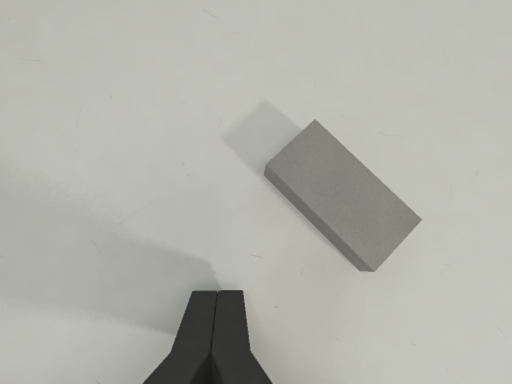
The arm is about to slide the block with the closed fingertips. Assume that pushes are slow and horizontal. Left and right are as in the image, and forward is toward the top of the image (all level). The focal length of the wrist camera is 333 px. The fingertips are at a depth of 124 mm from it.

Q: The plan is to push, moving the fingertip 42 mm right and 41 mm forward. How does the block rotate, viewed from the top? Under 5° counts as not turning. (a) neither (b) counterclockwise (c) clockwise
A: a
